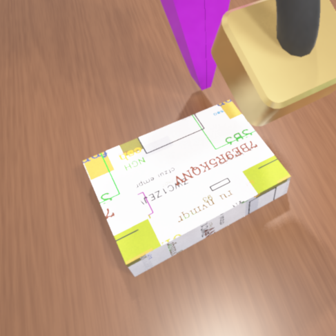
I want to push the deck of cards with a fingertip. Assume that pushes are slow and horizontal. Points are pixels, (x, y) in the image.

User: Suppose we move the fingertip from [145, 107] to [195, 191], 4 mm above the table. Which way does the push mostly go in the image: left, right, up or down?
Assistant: down

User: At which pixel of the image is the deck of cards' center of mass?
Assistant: [188, 177]

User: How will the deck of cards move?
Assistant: It slides along with almost no turn.
